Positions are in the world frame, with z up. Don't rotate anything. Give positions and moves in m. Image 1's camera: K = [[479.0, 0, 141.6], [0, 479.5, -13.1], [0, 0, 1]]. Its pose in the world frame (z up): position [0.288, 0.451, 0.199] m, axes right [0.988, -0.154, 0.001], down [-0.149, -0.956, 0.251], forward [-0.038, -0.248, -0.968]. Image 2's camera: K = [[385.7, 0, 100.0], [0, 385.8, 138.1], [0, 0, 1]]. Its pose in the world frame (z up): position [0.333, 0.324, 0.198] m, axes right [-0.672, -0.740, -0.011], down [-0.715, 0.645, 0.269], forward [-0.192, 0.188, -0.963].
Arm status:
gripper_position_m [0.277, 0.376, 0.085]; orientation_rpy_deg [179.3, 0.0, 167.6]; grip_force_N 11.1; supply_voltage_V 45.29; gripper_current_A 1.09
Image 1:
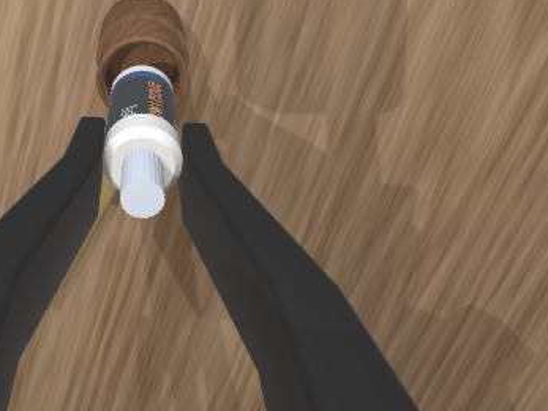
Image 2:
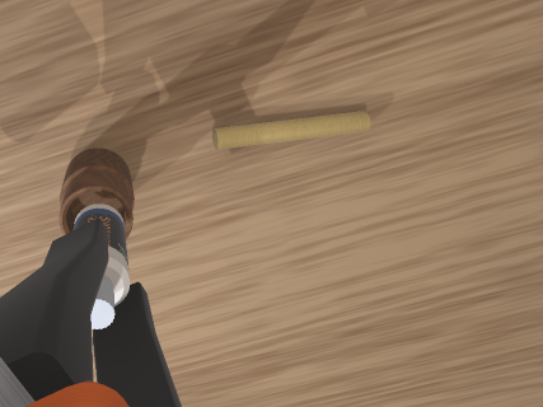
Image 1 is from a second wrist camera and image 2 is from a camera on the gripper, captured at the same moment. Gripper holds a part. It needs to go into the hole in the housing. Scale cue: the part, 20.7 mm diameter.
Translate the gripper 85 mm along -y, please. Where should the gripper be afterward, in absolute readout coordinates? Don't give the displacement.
[0.277, 0.291, 0.085]

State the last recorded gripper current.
1.09 A

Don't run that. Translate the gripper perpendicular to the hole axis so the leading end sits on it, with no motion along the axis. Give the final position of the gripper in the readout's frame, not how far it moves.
[0.277, 0.378, 0.085]
